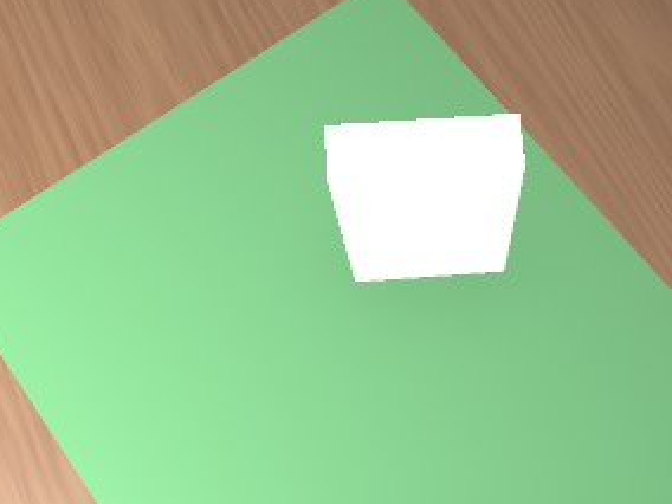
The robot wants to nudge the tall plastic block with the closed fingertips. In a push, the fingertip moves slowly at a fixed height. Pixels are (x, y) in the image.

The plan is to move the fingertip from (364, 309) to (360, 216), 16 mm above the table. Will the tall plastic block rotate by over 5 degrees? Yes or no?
Yes
